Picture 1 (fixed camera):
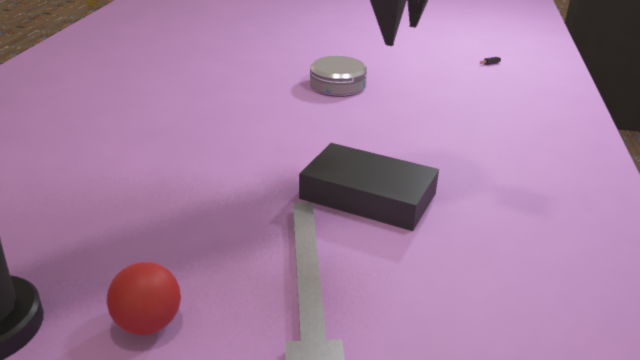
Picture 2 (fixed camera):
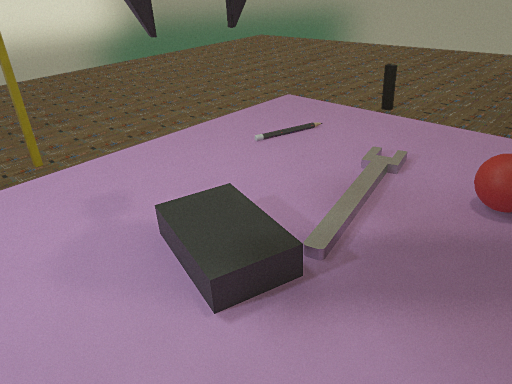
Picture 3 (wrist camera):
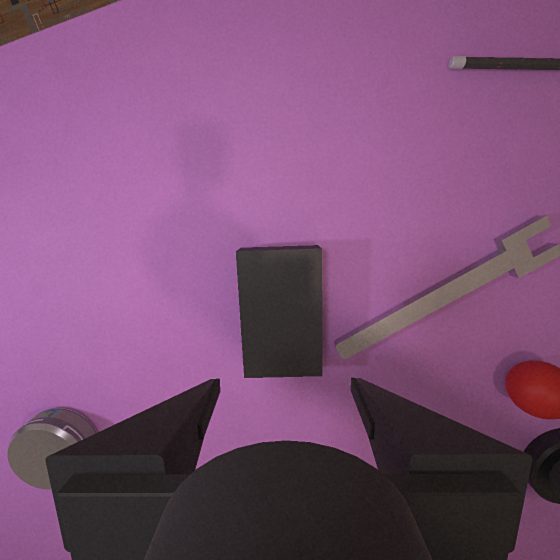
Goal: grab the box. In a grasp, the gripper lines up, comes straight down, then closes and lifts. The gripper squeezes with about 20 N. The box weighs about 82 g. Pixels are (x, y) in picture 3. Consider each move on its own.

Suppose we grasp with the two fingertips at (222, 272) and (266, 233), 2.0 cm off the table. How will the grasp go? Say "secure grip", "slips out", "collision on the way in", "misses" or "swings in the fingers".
slips out

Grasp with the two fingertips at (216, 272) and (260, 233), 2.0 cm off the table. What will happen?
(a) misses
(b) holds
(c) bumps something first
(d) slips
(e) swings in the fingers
d
